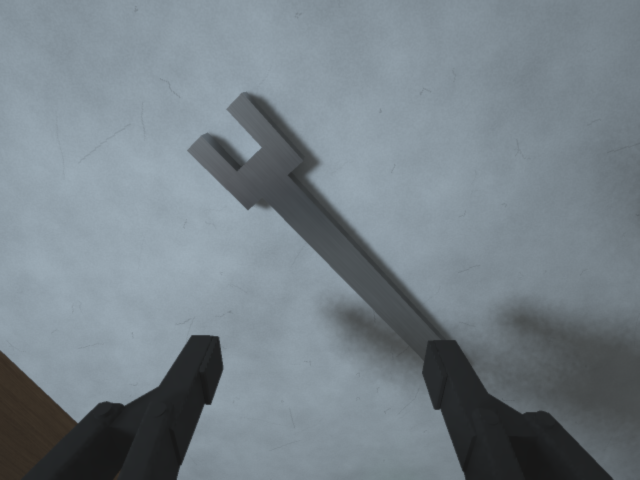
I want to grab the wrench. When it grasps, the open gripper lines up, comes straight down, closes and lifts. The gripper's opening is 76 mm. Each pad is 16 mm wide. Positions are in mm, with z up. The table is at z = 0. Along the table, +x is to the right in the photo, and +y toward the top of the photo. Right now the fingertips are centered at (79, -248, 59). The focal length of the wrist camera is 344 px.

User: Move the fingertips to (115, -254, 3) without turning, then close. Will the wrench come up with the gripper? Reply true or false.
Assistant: true

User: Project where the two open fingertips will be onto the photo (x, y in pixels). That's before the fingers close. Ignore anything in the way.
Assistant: (320, 284) and (464, 287)

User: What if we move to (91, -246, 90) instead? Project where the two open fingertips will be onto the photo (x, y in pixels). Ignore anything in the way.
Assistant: (232, 422) and (494, 428)

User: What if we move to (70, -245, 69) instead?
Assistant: (186, 367) and (406, 371)
